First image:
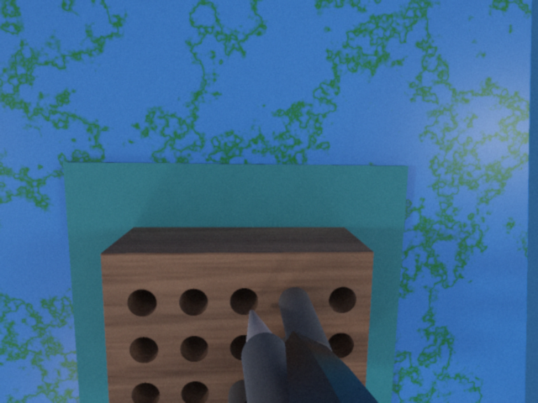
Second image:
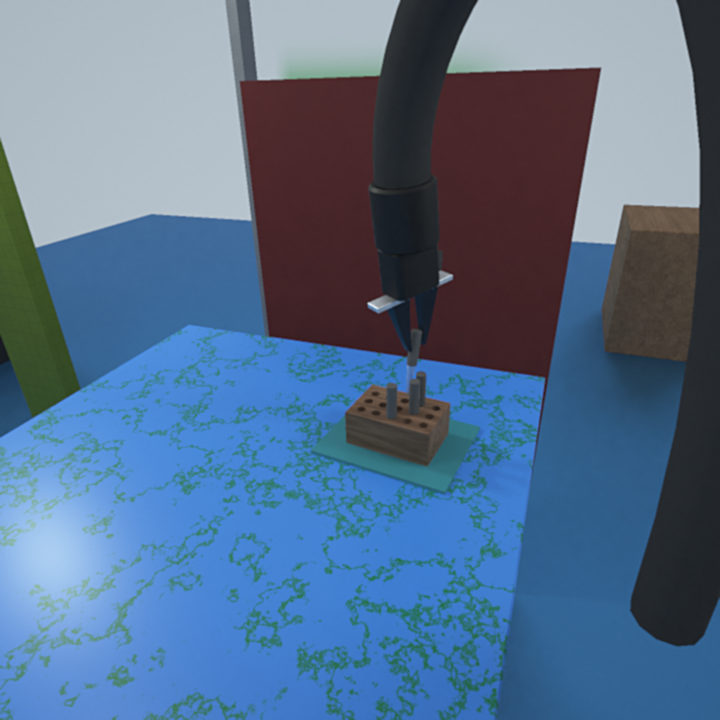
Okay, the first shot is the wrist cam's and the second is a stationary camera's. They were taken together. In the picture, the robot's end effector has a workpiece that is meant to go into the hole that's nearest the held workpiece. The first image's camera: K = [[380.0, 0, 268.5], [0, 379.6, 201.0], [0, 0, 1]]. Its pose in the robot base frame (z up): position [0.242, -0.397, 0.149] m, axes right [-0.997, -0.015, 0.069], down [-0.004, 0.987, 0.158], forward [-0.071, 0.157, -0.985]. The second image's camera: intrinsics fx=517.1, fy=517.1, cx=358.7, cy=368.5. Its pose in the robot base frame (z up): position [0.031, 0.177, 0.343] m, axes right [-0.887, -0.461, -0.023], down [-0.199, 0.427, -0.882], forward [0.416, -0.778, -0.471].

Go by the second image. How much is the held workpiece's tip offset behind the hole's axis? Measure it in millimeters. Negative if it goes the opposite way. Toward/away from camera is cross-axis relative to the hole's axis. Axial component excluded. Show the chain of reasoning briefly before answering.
The second image: tip at (406, 397), hole at (404, 400)
The first image: tip at (252, 312), hole at (244, 301)
Let g be the gap along the axis, d the offset away from the second image's camera, and s the offset to the right in the second image
s ≈ 2.1 mm
In the second image it looks 3.7 mm out along the axis: 0.85 g + 0.52 d = 3.7
In the first image it looks 4.2 mm out along the axis: 0.4 g - 0.85 d - 0.33 s = 4.2
Solving: g = 6.1 mm, d = -2.9 mm
So: -2.9
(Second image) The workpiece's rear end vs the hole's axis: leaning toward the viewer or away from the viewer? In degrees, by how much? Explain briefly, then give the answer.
If it were straight, the workpiece would be seen about 59° from end-on
It's seen about 67° from end-on
Its rear end leans 67 - 59 = 8° away from the viewer, so its tip points toward the viewer
So: away, 8°
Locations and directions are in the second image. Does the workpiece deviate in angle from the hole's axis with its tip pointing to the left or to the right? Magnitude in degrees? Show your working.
Tip at (406, 397)
50 mm back along its center line: (412, 359)
If it were straight, that would be at (407, 361)
The difference has a component of 4.9 px to the right
At about 0.84 px/mm, that's 4.9 / 0.84 = 5.8 mm
Its rear end leans asin(5.8 / 50) = 7° that way, so its tip points to the left
So: left, 7°
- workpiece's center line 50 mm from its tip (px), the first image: (267, 364)
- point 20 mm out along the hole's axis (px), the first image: (244, 325)
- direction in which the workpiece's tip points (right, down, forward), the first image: [-0.12, 0.02, 0.99]
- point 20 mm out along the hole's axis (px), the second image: (405, 386)
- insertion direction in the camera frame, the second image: [0.02, 0.88, 0.47]
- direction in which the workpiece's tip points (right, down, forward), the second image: [-0.11, 0.93, 0.34]
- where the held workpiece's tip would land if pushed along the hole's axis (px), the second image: (406, 402)
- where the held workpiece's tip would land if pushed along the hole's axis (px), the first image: (251, 305)
